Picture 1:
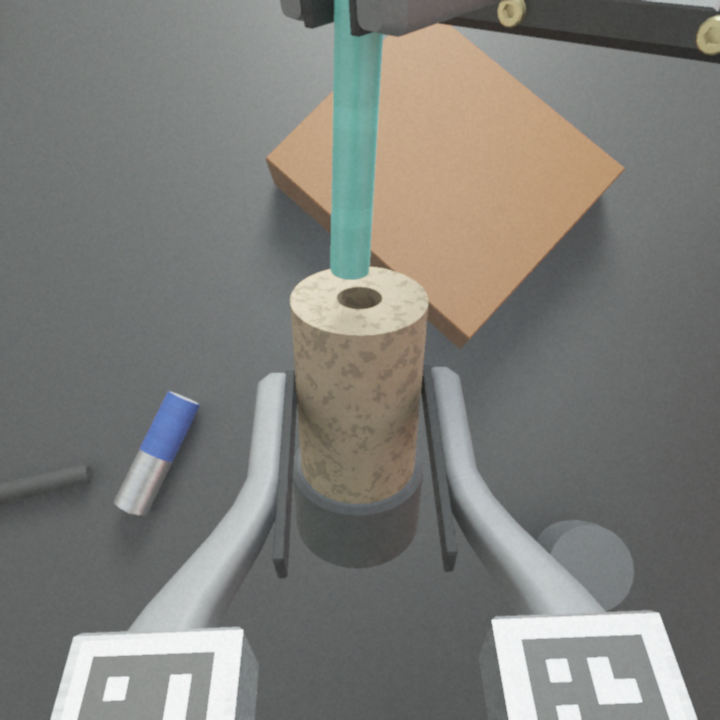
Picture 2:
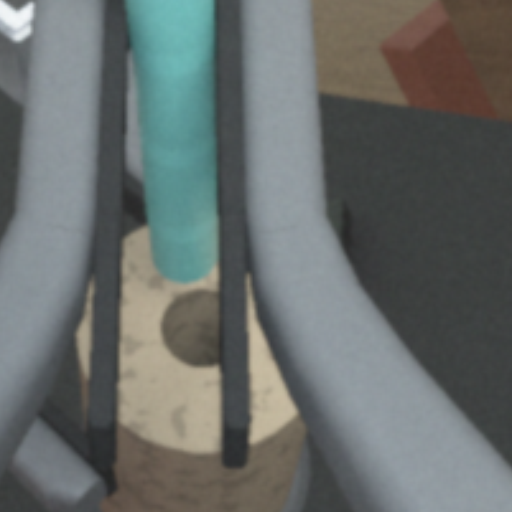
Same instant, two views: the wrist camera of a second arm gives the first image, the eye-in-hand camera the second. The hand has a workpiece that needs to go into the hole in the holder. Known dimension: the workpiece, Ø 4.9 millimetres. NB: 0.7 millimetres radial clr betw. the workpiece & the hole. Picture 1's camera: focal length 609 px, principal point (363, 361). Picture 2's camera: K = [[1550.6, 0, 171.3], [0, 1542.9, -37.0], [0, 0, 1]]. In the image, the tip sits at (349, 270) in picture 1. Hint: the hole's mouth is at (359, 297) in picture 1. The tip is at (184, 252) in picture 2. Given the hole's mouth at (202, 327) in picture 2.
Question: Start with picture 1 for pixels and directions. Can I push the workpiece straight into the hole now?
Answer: No. Move the workpiece 1.3 mm right and 3.5 mm farther from the camera. Then guide it straight in.

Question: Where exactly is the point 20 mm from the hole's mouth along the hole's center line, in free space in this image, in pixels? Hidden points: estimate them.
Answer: (360, 149)

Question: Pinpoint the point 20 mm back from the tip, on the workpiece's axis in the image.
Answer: (356, 104)

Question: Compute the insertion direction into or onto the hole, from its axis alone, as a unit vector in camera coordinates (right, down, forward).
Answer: [-0.01, 0.81, 0.58]

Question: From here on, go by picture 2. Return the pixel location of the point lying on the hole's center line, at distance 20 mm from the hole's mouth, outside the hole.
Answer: (212, 209)

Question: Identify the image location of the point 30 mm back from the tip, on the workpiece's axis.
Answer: (171, 31)

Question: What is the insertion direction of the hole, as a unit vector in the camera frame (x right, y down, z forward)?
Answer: [-0.02, 0.58, 0.82]

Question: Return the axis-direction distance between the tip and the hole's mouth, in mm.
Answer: 6.0 mm

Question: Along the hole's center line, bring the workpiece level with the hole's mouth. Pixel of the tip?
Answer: (182, 285)

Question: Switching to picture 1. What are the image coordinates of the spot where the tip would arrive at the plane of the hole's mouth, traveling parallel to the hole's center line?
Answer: (349, 310)
